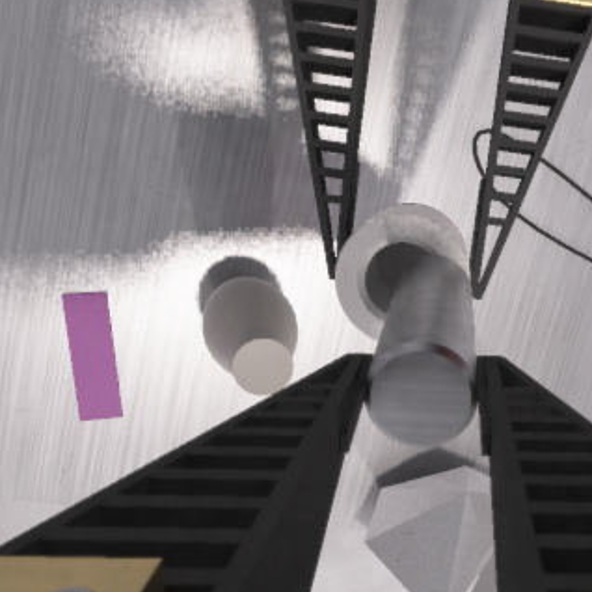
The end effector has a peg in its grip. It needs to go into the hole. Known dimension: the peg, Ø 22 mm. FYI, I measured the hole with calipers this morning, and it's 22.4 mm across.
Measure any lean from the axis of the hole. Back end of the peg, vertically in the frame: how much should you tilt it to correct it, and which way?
4.0°, up
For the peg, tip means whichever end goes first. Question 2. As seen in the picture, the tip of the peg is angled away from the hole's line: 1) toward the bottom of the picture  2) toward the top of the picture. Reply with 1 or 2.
2
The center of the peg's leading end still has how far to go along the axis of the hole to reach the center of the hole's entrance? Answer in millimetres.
Unclear when looking along the axis: roughly 0 to 21 mm. A look from the side would settle it.
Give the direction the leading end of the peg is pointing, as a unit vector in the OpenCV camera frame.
[0.00, -0.34, 0.94]
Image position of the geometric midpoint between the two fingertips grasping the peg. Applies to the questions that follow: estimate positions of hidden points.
x=425, y=363
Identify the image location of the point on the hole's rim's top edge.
x=401, y=243
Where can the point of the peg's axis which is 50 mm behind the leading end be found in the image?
x=427, y=348
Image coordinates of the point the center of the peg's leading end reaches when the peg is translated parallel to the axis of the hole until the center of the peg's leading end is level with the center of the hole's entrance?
x=434, y=291
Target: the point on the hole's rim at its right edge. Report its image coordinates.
x=441, y=281
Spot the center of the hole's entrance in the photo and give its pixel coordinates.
x=402, y=281
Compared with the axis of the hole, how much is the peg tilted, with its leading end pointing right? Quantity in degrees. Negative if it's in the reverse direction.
0.4
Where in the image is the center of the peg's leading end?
x=434, y=291
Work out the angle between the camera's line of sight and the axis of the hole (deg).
10.7°
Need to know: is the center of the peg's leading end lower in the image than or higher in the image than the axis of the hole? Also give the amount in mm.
lower, 2.8 mm
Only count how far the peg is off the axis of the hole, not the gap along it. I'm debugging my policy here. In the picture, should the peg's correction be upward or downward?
Upward
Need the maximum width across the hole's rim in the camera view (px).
78 px
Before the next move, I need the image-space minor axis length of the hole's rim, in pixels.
75 px
